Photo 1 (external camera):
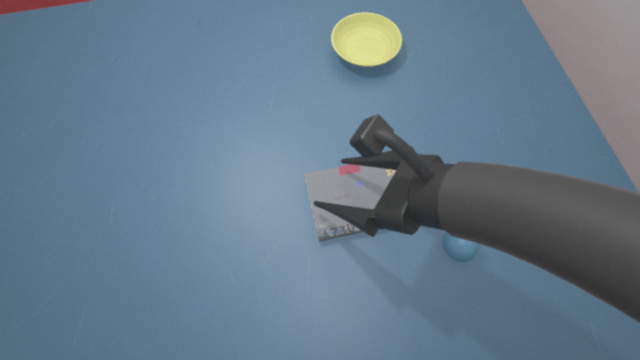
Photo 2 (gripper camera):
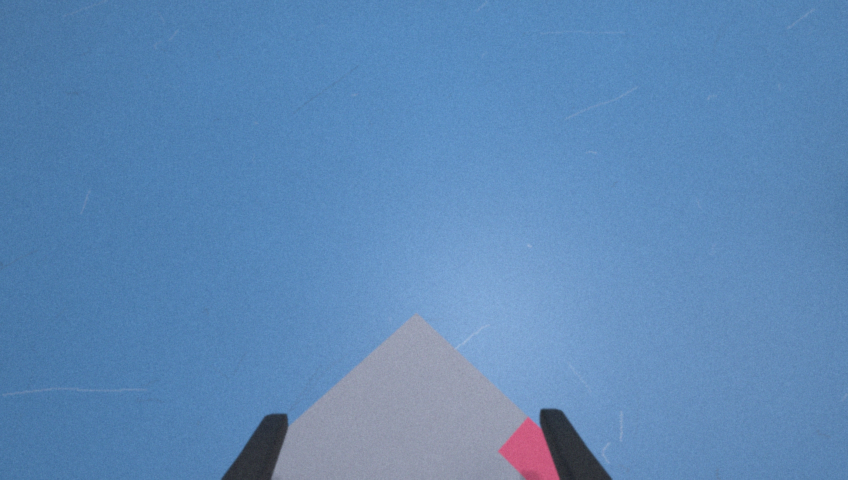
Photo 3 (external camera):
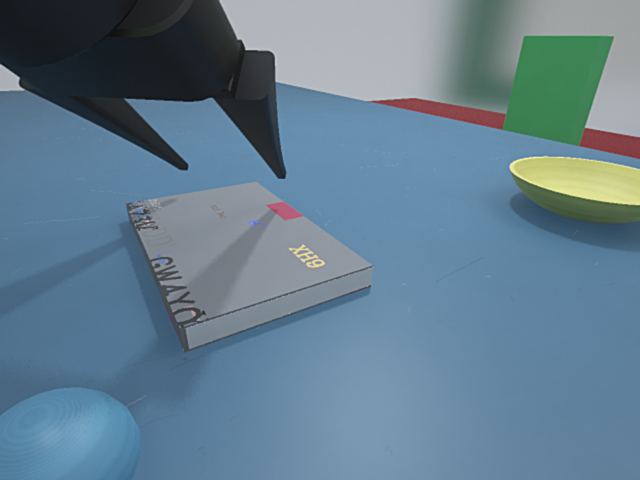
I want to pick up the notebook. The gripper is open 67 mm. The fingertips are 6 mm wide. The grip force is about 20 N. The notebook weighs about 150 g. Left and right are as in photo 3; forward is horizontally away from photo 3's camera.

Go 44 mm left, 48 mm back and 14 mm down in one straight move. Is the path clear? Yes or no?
Yes
